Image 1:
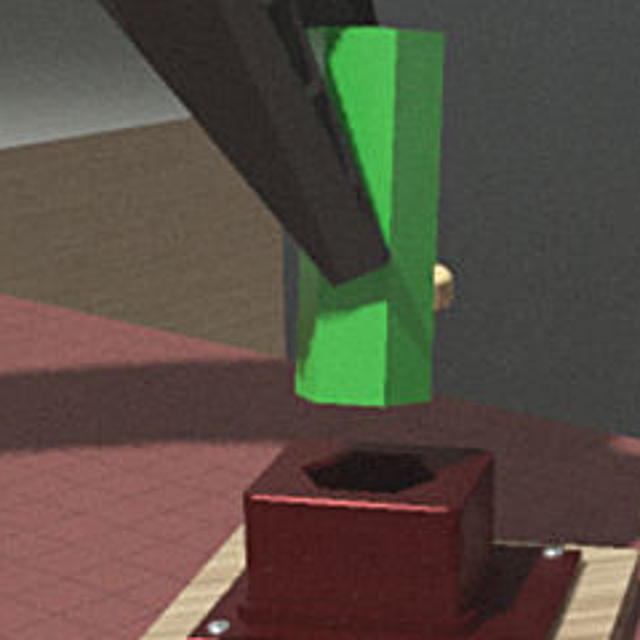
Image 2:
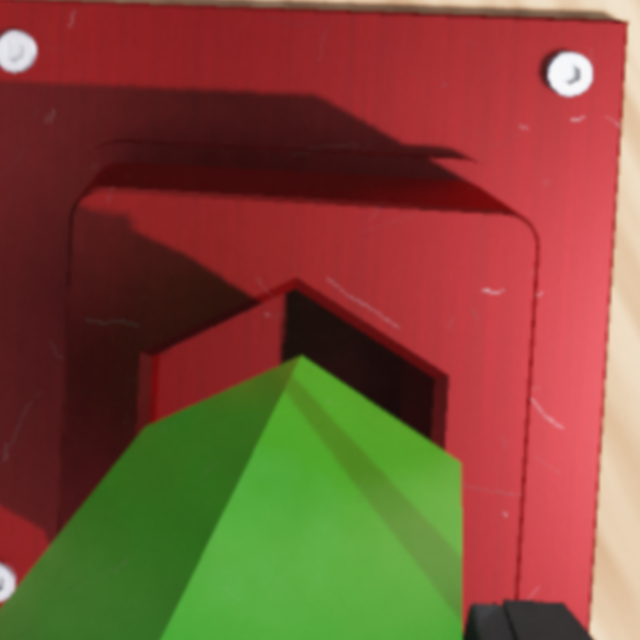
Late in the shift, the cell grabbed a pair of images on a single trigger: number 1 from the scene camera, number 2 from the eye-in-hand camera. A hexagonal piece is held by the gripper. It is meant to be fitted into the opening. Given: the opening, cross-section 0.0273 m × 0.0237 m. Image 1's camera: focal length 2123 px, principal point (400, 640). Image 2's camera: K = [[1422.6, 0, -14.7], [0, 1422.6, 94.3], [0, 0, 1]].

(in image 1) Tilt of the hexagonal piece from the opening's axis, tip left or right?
left
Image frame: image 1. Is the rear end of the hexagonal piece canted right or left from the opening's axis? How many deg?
right, 2°
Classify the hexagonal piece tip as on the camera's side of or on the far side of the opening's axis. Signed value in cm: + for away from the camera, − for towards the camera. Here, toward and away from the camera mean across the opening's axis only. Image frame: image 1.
0.04
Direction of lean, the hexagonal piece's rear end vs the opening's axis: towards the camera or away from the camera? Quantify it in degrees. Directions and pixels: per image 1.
away, 9°
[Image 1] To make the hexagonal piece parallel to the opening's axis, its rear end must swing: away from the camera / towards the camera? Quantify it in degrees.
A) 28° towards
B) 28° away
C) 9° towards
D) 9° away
C
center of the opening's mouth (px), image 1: (372, 471)
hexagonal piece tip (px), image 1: (362, 396)
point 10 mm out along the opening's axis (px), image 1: (371, 422)
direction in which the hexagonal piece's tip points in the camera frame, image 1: [-0.04, 0.97, 0.24]
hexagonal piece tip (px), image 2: (294, 532)
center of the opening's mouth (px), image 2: (287, 449)
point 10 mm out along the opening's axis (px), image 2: (293, 487)
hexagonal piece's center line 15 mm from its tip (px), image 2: (269, 608)
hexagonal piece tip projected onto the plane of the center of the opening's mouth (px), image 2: (286, 469)
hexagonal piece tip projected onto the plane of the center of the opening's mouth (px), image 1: (363, 470)
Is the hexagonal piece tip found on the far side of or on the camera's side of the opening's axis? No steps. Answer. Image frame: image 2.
far side
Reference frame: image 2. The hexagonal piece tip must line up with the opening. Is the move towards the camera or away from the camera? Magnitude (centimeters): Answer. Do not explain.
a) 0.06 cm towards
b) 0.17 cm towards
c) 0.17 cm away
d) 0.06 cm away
b
